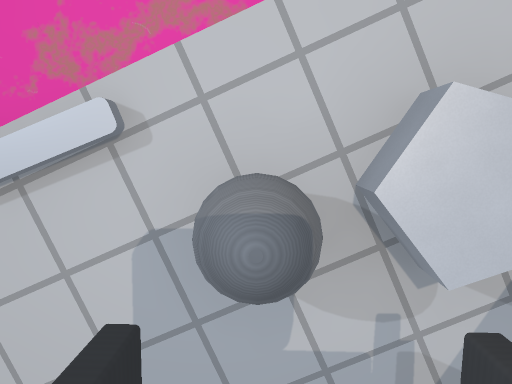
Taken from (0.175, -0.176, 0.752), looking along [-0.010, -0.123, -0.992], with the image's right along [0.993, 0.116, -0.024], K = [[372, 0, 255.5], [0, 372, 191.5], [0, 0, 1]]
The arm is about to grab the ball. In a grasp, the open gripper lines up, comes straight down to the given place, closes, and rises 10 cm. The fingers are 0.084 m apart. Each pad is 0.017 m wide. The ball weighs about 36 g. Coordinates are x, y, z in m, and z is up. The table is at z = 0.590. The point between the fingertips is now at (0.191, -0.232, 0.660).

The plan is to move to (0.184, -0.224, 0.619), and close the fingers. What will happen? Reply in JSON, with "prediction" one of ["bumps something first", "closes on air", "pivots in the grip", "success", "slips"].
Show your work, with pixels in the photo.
Open fingertips: (162, 275) and (389, 280)
Their height above the table: 0.029 m
Way in: clear.
The fingers overlap it by 0.019 m from their tips.
Width at the pads: 0.045 m
Once gripped, the pads press on it about 20° from head-on.
Weight: about 36 g
Center of mass: (257, 237), 0.014 m horizontally from the middle of where it's gripped
The pads can hold that.
Answer: {"prediction": "success"}
